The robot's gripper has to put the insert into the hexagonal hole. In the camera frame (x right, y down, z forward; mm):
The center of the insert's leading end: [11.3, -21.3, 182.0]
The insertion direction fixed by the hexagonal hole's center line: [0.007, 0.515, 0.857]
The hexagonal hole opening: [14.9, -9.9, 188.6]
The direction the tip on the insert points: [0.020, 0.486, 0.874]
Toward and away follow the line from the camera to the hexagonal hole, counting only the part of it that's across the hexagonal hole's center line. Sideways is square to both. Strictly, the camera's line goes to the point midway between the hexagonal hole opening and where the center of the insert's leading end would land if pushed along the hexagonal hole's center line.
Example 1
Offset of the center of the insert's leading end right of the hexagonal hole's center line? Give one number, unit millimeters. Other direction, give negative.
-4

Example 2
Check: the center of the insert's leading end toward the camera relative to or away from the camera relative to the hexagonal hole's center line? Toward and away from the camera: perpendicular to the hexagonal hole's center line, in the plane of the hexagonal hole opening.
away

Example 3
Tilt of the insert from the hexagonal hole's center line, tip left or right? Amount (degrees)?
0°

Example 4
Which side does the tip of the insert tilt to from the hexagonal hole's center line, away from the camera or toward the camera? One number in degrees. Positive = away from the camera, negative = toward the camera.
2
